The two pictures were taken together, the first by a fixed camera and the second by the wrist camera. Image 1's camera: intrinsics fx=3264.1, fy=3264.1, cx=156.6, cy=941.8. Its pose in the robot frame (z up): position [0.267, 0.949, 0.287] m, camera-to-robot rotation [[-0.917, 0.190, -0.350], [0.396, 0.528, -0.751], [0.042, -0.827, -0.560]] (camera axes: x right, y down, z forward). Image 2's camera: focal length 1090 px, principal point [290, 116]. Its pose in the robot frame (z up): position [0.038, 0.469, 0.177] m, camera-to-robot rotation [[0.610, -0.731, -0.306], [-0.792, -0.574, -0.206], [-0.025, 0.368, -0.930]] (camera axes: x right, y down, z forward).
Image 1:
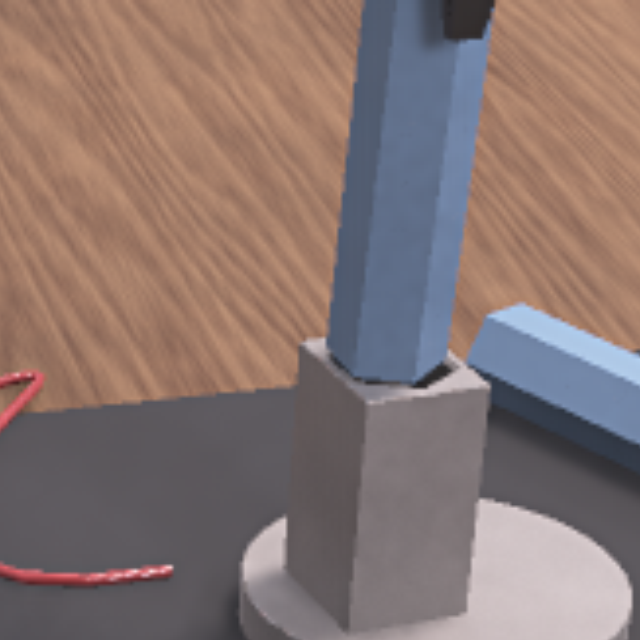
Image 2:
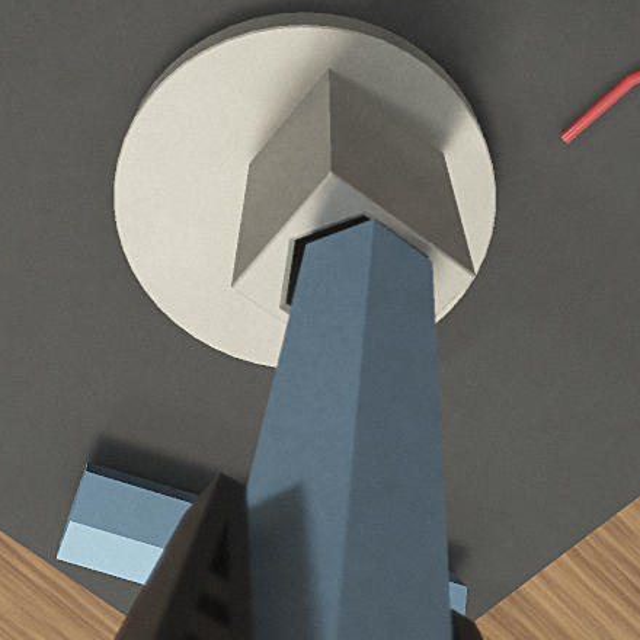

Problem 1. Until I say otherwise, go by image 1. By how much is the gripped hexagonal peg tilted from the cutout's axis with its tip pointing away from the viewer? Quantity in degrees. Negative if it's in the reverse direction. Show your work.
Tip at [385, 352]
50 mm back along its center line: [413, 129]
If it were straight, that would be at [406, 114]
The difference has a component of 11.8 px toward the viewer
At about 1.79 px/mm, that's 11.8 / 1.79 = 6.6 mm
Its rear end leans asin(6.6 / 50) = 8° that way, so its tip points away from the viewer
Final answer: 8
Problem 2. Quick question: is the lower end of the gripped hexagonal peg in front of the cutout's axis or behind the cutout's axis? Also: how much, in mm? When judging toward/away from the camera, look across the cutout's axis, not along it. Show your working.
Image 1: tip at [385, 352], cutout at [394, 362]
Image 2: tip at [364, 286], cutout at [352, 282]
Let g be the gap along the axis, d the offset away from image 1's camera, and s the offset to the right in image 1
s ≈ -1.9 mm
In image 1 it looks 1.8 mm out along the axis: 0.92 g + 0.4 d = 1.8
In image 2 it looks 0.8 mm out along the axis: 0.5 g + 0.81 d + 0.29 s = 0.8
Solving: g = 1.7 mm, d = 0.6 mm
Final answer: Behind, 0.6 mm
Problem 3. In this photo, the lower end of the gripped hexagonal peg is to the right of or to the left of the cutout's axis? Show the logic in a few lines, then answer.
Tip at [385, 352], cutout at [394, 362]
Gap along the axis ≈ 1.7 mm
Pushed straight in, it lands at [385, 360]
Its miss has a component of 9.1 px to the left
Scale that way ≈ 4.91 px/mm
Offset = 9.1 / 4.91 = 1.9 mm
Final answer: Left
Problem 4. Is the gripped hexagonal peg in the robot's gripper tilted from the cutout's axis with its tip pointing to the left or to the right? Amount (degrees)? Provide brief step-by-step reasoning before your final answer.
Tip at [385, 352]
50 mm back along its center line: [413, 129]
If it were straight, that would be at [406, 114]
The difference has a component of 7.8 px to the right
At about 5.15 px/mm, that's 7.8 / 5.15 = 1.5 mm
Its rear end leans asin(1.5 / 50) = 2° that way, so its tip points to the left
Final answer: Left, 2°
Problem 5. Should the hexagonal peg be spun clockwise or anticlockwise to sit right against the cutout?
clockwise
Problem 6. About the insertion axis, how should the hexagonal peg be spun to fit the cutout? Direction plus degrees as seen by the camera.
CW 2°
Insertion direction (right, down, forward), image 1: [-0.04, 0.83, 0.56]
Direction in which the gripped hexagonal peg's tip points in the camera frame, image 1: [-0.06, 0.74, 0.67]
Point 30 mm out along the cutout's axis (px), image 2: [358, 388]
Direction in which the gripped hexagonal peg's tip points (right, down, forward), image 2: [0.10, -0.26, 0.96]
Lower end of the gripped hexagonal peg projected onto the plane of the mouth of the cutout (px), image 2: [364, 281]
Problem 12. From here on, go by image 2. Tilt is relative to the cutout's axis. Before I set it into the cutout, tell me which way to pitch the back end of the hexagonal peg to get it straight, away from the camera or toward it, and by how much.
Away from the camera by 7°
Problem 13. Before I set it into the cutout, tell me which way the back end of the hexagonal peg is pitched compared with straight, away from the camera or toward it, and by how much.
Toward the camera by 7°
